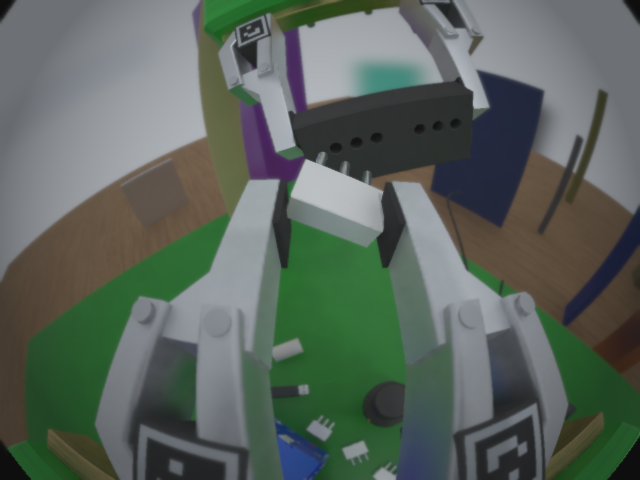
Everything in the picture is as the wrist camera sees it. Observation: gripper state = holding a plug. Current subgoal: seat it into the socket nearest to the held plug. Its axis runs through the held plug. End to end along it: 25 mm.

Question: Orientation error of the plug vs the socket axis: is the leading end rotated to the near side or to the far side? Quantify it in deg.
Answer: Near side, 1°
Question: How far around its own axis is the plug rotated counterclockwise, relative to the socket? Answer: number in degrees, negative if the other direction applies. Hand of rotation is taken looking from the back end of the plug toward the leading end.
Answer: -36
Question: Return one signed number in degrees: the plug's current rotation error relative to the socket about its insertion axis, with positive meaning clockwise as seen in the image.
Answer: 36
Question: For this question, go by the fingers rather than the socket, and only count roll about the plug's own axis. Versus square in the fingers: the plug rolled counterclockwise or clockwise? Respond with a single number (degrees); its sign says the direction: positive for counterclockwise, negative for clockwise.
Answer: -18
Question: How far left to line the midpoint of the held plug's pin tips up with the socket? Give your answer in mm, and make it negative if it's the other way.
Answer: -5.8
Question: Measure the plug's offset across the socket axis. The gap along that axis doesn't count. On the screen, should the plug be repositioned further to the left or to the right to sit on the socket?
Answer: It should be repositioned further to the right.
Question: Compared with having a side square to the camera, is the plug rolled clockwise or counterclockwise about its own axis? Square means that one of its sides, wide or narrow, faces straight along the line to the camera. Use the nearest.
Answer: Clockwise
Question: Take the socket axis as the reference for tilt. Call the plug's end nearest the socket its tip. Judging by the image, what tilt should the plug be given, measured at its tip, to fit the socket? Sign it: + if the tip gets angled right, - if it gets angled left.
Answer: -15°
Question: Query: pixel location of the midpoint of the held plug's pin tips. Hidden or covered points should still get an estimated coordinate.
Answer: (345, 164)
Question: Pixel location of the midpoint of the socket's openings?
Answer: (356, 143)
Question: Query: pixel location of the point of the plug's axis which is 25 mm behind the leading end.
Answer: (332, 223)
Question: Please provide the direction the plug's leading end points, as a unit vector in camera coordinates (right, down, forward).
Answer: [0.21, -0.79, 0.57]
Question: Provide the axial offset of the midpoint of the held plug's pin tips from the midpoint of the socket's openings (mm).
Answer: 13.7 mm
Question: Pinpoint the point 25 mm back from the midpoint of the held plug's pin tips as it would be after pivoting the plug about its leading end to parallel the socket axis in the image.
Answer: (357, 218)
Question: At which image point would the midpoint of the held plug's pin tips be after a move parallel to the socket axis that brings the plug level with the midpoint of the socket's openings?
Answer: (341, 145)
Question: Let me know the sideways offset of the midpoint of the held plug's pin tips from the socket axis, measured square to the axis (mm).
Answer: 5.9 mm
